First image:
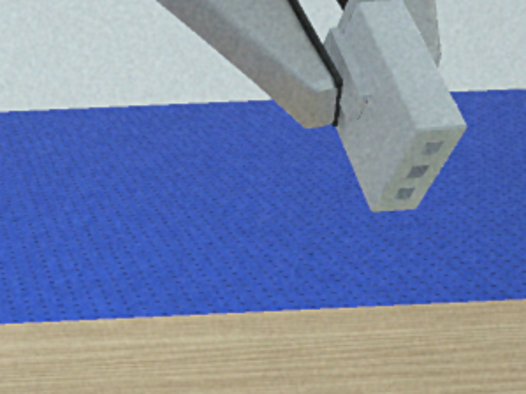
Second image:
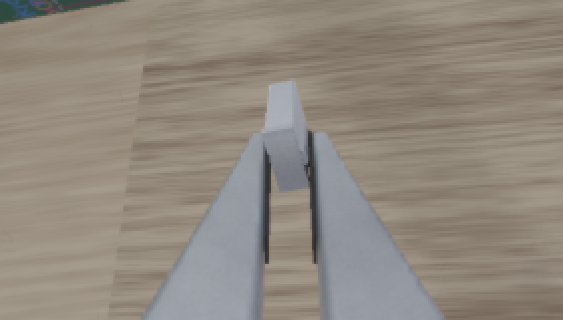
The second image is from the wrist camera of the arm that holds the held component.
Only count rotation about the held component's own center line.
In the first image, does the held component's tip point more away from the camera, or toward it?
Toward

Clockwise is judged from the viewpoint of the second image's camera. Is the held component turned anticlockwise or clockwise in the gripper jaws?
Anticlockwise

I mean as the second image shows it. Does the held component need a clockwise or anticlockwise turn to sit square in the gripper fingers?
Clockwise
